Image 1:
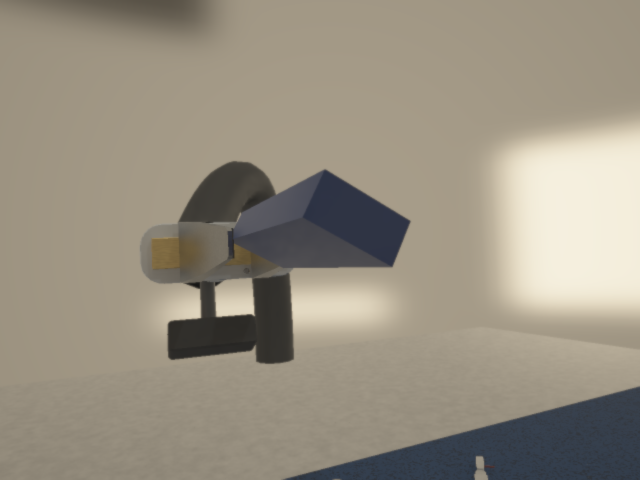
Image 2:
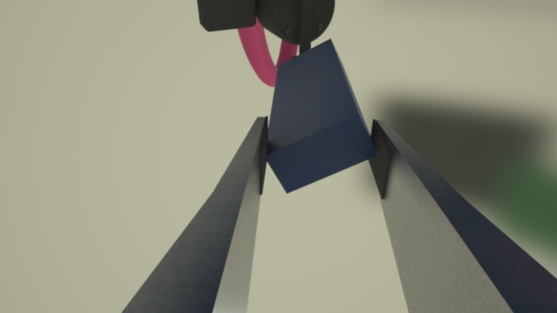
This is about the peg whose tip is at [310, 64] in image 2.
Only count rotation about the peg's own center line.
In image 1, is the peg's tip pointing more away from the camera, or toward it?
toward

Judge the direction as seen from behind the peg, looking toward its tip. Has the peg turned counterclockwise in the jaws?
yes

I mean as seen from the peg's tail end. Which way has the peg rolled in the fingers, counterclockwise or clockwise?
counterclockwise

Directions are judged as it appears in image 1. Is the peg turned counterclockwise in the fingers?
no
